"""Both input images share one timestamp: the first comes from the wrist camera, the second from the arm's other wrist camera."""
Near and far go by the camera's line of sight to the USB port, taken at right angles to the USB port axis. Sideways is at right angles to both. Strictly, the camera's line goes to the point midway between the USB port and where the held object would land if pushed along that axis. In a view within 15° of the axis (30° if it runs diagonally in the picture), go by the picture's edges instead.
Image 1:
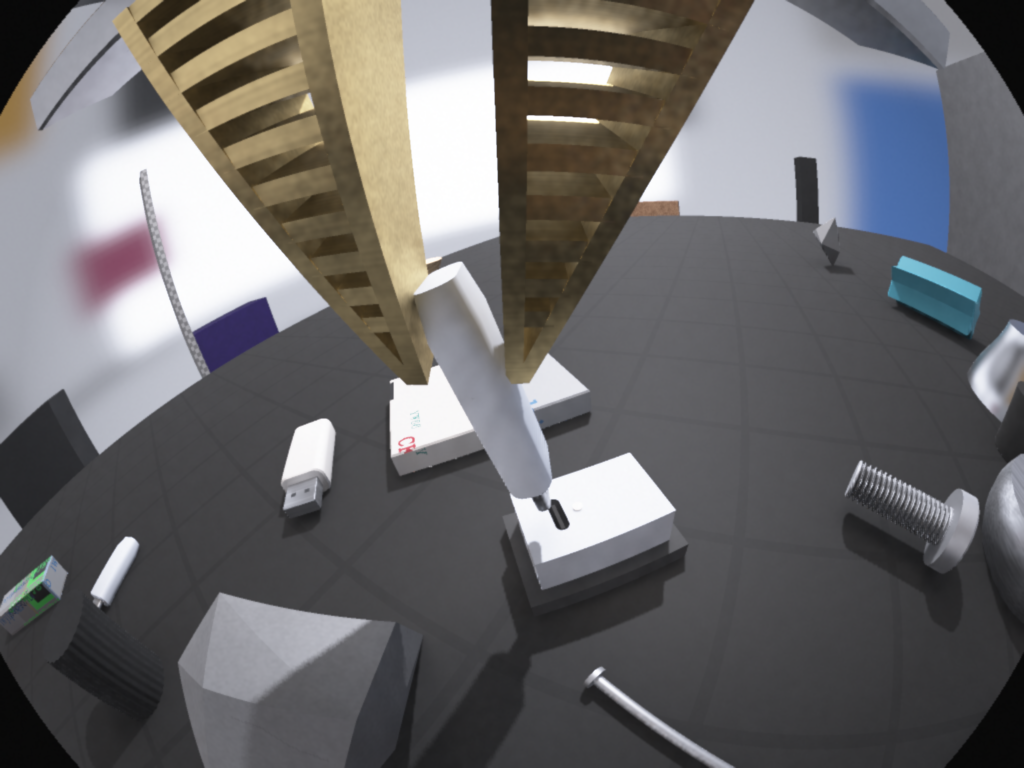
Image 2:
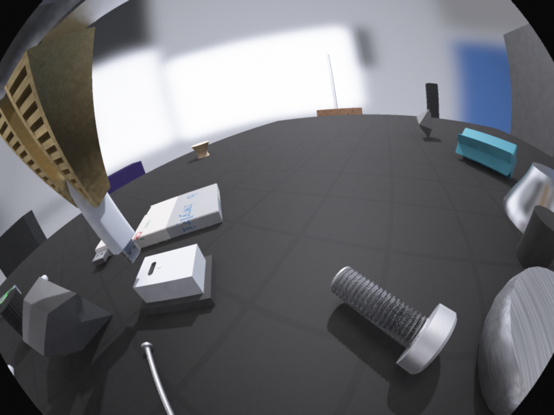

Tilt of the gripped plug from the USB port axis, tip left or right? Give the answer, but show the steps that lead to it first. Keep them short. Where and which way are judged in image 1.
Tip at (542, 494)
30 mm back along its center line: (473, 351)
If it were straight, that would be at (512, 336)
The difference has a component of 40.0 px left
At about 7.61 px/mm, that's 40.0 / 7.61 = 5.3 mm
Its top leans asin(5.3 / 30) = 10° that way, so its tip points right
=> right

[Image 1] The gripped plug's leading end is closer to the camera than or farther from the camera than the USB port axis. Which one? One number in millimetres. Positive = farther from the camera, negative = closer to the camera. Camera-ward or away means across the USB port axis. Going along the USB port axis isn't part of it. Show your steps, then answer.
Image 1: tip at (542, 494), USB port at (557, 514)
Image 2: tip at (135, 256), USB port at (152, 268)
Let g be the gap along the axis, d the offset away from image 1's camera, and s the offset to the right in image 1
s ≈ -2.1 mm
In image 1 it looks 4.0 mm out along the axis: 0.64 g + 0.77 d + 0.02 s = 4.0
In image 2 it looks -2.9 mm across the axis (right is positive): 0.77 d + 0.64 s = -2.9
Solving: g = 8.7 mm, d = -2.0 mm
=> -2.0

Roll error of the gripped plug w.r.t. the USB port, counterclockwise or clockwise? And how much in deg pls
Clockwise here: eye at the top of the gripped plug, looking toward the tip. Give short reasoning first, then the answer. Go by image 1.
Across its tip, its midline runs from (536, 495) to (549, 492)
Matched to the USB port, that would run from (536, 497) to (549, 491)
So it's rolled about 13° clockwise
=> 13° clockwise

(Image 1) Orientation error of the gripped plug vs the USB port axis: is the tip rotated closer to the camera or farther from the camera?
farther
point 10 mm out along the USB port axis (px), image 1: (552, 479)
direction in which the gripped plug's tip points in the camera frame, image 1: [0.35, 0.79, 0.50]
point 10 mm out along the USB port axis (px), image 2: (139, 250)
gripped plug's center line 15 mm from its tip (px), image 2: (112, 227)
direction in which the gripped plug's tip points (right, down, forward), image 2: [0.35, 0.79, 0.50]
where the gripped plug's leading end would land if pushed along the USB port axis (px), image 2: (146, 271)
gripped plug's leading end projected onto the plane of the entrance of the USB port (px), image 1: (548, 523)
